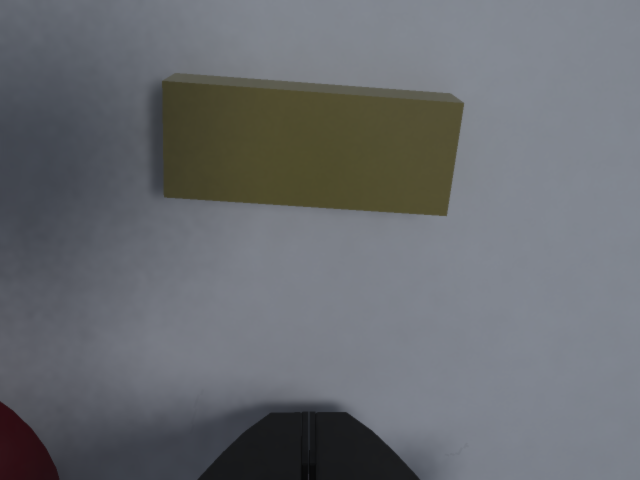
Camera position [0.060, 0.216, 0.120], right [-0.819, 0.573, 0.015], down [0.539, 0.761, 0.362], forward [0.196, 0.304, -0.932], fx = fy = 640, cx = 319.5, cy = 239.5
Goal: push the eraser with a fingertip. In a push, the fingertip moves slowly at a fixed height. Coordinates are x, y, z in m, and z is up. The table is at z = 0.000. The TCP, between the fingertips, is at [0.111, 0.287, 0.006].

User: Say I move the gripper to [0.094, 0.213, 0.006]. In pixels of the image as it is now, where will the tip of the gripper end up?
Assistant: [144, 96]

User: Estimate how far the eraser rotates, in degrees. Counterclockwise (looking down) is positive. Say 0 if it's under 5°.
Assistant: -37
